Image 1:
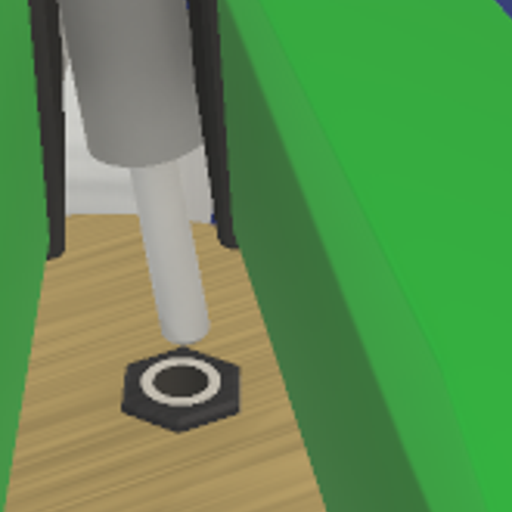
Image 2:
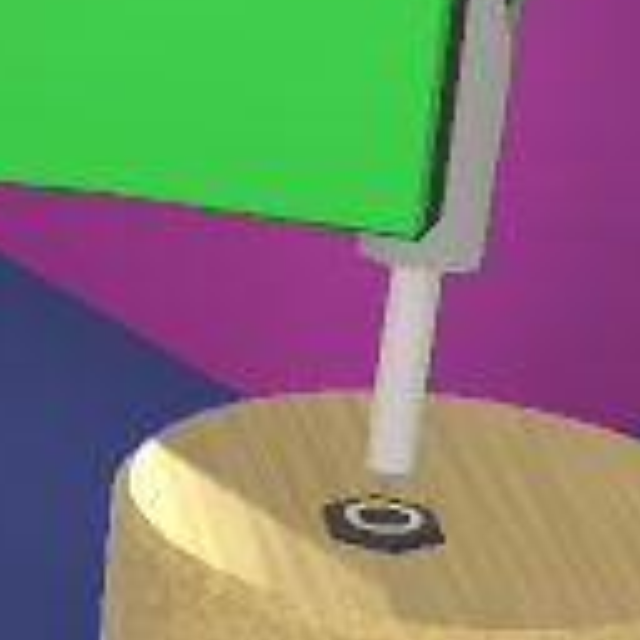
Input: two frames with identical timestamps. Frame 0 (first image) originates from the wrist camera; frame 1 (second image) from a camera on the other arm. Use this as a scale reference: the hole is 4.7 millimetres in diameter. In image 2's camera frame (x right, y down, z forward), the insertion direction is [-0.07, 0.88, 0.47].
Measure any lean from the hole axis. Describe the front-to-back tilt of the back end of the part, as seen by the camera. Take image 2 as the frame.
Leaning away from the camera

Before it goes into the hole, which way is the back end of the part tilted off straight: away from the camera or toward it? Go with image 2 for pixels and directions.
The back end is tilted 6° away from the camera.

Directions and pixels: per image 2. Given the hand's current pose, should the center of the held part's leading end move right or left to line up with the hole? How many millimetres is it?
0 mm

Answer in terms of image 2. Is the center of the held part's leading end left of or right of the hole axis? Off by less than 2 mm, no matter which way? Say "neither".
neither

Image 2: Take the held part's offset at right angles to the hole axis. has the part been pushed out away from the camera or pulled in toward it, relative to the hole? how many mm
pulled in toward the camera, 1 mm
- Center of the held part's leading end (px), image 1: [187, 335]
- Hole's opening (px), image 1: [180, 381]
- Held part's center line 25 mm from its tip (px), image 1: [132, 56]
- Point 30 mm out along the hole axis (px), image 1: [155, 43]
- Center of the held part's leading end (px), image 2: [387, 473]
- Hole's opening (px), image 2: [383, 517]
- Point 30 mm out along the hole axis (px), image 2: [426, 163]
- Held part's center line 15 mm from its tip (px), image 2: [413, 294]
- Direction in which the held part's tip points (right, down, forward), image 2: [-0.11, 0.92, 0.38]
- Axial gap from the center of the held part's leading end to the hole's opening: 4 mm
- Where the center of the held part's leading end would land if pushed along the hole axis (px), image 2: [382, 520]
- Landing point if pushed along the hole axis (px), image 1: [190, 380]
